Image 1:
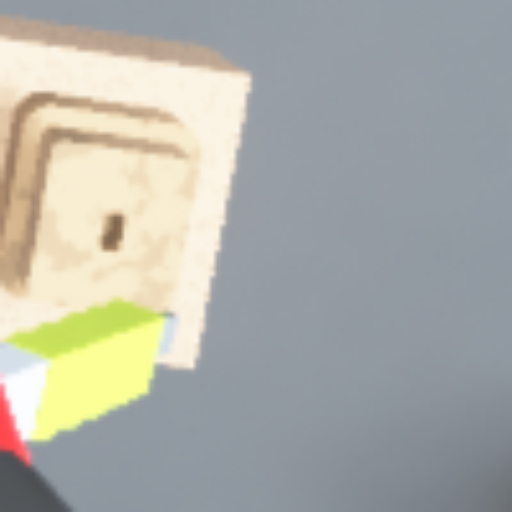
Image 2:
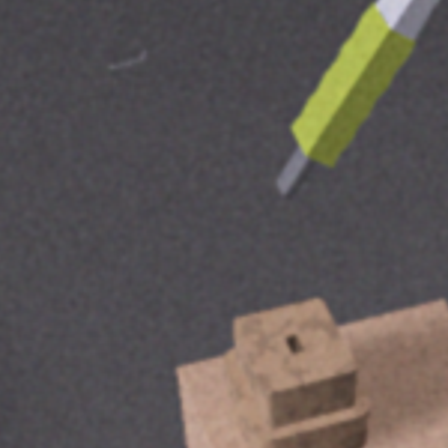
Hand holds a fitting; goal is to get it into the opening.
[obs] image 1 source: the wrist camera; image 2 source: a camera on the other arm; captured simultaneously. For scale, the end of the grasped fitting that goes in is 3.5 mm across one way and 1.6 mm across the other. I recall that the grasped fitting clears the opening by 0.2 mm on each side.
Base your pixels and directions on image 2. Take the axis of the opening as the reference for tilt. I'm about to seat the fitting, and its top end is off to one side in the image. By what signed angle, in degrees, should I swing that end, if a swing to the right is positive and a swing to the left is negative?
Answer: -33°
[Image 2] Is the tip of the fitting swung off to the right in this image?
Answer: No.
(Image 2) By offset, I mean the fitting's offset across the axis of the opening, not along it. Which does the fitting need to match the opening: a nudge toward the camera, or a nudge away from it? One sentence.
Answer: It needs a nudge toward the camera.
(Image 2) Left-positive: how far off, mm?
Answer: 1 mm
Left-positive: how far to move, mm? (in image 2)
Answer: -1 mm
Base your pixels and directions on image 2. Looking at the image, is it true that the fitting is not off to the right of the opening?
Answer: Yes
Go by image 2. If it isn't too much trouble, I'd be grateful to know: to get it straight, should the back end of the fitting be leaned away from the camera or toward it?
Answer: Toward
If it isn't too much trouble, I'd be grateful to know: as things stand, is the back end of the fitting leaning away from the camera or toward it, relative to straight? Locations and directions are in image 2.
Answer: Away
